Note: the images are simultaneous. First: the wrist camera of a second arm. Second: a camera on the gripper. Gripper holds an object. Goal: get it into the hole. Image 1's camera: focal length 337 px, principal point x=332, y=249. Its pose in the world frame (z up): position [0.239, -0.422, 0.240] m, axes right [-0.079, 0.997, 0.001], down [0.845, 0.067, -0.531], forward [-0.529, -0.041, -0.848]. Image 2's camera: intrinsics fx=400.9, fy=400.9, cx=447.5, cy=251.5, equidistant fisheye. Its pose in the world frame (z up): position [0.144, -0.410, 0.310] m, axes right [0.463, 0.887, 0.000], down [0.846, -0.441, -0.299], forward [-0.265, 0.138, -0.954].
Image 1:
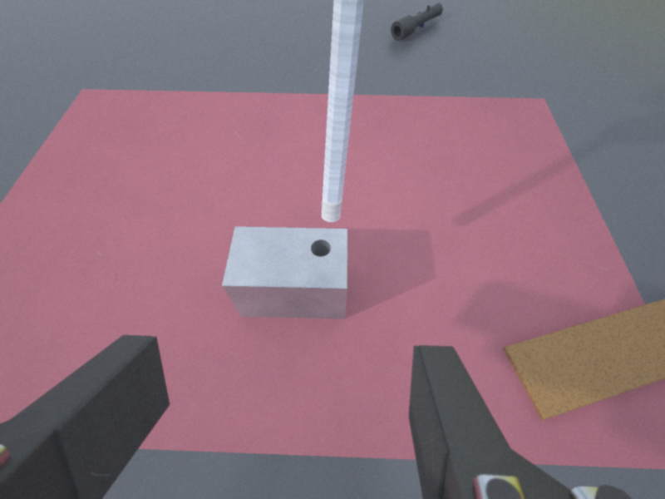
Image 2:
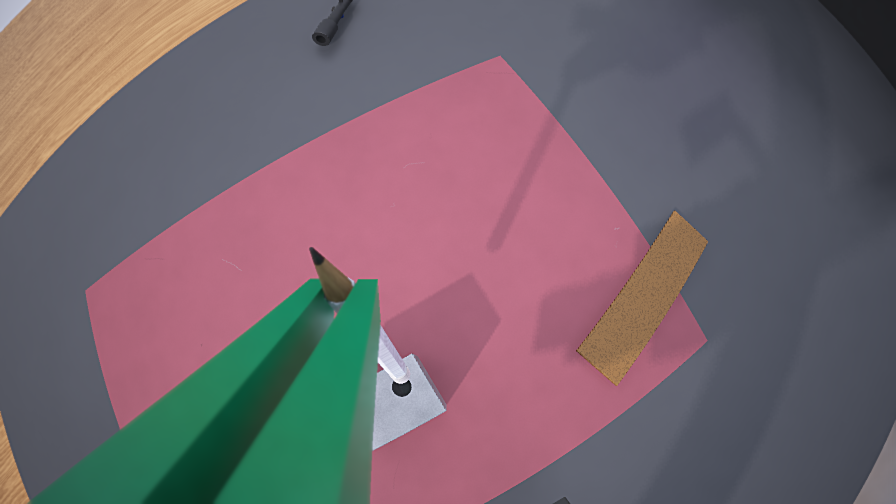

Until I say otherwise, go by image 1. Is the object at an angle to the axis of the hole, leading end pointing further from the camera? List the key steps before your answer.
If it were straight, the object would be seen about 37° from end-on
It's seen about 50° from end-on
Its rear end leans 50 - 37 = 13° further from the camera, so its leading end points nearer to the camera
So: No
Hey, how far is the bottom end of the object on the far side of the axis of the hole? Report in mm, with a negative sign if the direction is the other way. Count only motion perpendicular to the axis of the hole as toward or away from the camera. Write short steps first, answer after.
Leading end at x=330, y=217, hole at x=320, y=248
Gap along the axis ≈ 21.9 mm
Pushed straight in, it lands at x=330, y=240
Its miss has a component of 6.9 px further from the camera
Scale that way ≈ 1.48 px/mm
Offset = 6.9 / 1.48 = 4.7 mm
So: 4.7
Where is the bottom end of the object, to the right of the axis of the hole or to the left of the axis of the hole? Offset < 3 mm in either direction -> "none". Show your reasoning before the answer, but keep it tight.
Leading end at x=330, y=217, hole at x=320, y=248
Gap along the axis ≈ 21.9 mm
Pushed straight in, it lands at x=330, y=240
Its miss has a component of 10.3 px to the right
Scale that way ≈ 1.77 px/mm
Offset = 10.3 / 1.77 = 5.8 mm
So: Right
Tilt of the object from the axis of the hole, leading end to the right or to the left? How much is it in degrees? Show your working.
Leading end at x=330, y=217
50 mm back along its center line: x=338, y=123
If it were straight, that would be at x=330, y=138
The difference has a component of 9.4 px to the right
At about 2.5 px/mm, that's 9.4 / 2.5 = 3.8 mm
Its rear end leans asin(3.8 / 50) = 4° that way, so its leading end points to the left
So: Left, 4 degrees
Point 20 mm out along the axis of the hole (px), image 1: x=319, y=227
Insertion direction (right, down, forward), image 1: [0.00, 0.53, 0.85]
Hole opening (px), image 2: x=401, y=386
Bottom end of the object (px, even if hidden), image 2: x=401, y=374
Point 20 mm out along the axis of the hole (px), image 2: x=397, y=388
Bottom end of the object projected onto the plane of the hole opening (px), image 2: x=405, y=374
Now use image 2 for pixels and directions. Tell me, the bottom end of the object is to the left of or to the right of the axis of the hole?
Right
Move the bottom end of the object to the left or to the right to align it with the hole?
Left
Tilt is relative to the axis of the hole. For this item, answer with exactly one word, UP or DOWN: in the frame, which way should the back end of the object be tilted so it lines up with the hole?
DOWN
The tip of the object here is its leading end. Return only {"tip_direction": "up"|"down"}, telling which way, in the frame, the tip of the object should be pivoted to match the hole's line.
{"tip_direction": "up"}
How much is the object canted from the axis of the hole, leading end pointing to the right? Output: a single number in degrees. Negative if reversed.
3
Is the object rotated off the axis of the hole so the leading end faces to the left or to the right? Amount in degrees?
Right, 3 degrees
